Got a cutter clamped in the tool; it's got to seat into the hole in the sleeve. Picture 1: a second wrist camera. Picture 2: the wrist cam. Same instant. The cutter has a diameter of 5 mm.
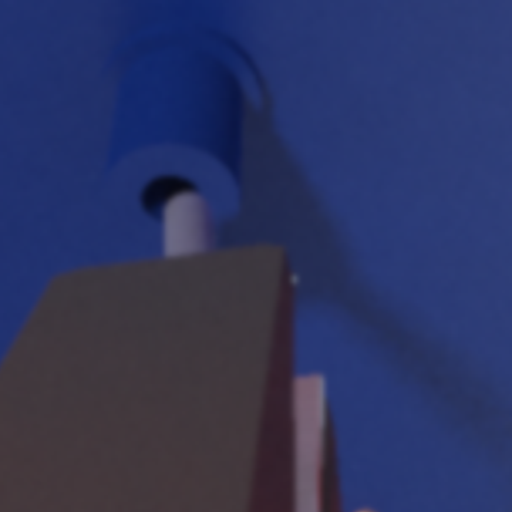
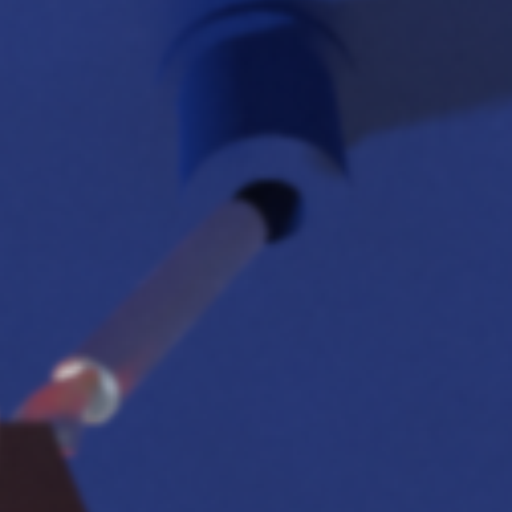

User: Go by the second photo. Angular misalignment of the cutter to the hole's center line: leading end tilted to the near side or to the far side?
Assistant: far side
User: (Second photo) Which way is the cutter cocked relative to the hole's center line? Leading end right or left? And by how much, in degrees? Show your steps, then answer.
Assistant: Leading end at [238, 226]
30 mm back along its center line: [96, 379]
If it were straight, that would be at [254, 449]
The difference has a component of 152.1 px left
At about 14.04 px/mm, that's 152.1 / 14.04 = 10.8 mm
Its tail end leans asin(10.8 / 30) = 21° that way, so its leading end points right
=> right, 21°
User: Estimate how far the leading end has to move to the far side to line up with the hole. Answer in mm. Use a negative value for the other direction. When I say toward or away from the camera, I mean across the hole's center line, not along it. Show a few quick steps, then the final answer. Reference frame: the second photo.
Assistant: The second photo: leading end at [238, 226], hole at [267, 211]
The first photo: leading end at [188, 215], hole at [171, 199]
Let g be the gap along the axis, d the offset away from the second photo's camera, and s the offset to the right in the second photo
s ≈ -2.5 mm
In the second photo it looks 1.0 mm out along the axis: 0.53 g + 0.85 d + 0.01 s = 1.0
In the first photo it looks 1.9 mm across the axis (right is positive): -0.92 d + 0.4 s = 1.9
Solving: g = 7.0 mm, d = -3.2 mm
=> +3.2
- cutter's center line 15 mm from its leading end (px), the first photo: [190, 252]
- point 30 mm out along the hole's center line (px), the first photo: [154, 387]
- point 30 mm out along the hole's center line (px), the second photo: [286, 422]
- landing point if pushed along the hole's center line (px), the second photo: [235, 181]
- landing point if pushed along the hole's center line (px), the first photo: [191, 175]
